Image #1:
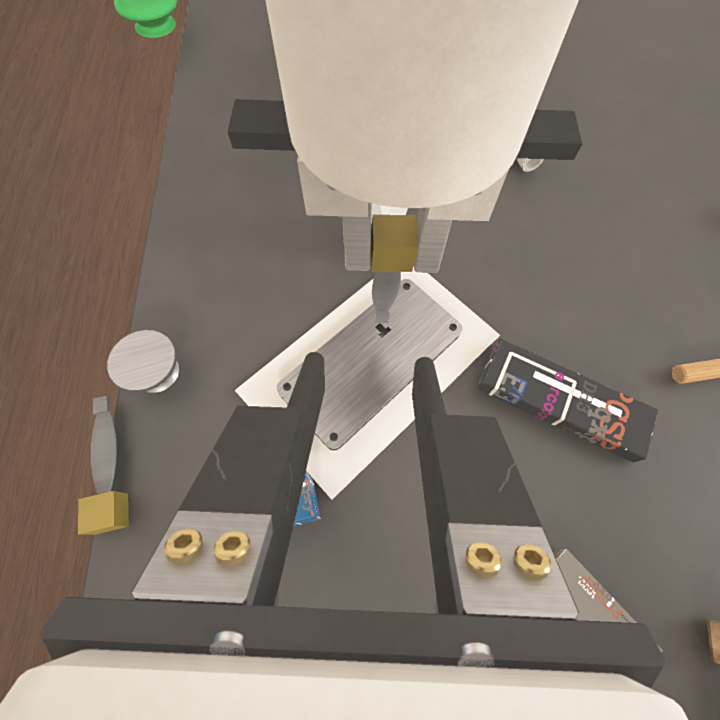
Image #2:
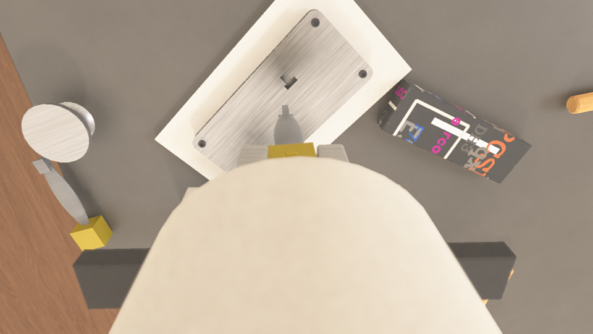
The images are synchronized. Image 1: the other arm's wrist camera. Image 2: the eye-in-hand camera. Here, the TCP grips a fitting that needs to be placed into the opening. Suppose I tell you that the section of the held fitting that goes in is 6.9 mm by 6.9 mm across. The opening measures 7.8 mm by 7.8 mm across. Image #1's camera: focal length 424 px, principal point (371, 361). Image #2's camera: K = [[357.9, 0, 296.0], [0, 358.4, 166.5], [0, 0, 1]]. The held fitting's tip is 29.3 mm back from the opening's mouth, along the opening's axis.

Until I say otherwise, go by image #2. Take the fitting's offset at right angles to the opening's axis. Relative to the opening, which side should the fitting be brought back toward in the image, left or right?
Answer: Right
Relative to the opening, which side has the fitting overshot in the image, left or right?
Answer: Left
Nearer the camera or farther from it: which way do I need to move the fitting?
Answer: Nearer the camera.
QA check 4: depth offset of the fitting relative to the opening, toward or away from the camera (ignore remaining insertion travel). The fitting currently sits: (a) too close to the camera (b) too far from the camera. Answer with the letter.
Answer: b
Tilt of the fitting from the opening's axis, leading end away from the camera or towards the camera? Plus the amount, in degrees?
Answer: 1° towards
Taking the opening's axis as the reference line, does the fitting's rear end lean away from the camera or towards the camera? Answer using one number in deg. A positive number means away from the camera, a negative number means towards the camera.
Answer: 1
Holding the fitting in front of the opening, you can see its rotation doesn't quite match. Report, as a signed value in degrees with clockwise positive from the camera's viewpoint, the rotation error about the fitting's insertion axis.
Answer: +42 degrees
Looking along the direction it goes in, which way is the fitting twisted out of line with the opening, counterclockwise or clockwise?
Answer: It's twisted 42° clockwise out of line.
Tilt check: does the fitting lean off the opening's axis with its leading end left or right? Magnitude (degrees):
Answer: 1° left
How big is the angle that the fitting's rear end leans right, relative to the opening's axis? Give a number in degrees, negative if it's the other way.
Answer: 1
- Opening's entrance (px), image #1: (382, 329)
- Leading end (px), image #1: (381, 317)
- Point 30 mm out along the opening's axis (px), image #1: (385, 303)
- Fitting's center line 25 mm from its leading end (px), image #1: (385, 291)
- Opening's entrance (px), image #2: (287, 80)
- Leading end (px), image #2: (285, 111)
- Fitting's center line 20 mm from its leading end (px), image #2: (287, 127)
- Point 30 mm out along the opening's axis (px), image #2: (289, 96)
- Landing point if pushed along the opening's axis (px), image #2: (284, 94)
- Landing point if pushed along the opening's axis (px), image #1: (378, 341)
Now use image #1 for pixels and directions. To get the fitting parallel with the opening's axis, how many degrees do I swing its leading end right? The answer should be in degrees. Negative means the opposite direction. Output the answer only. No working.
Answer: 1
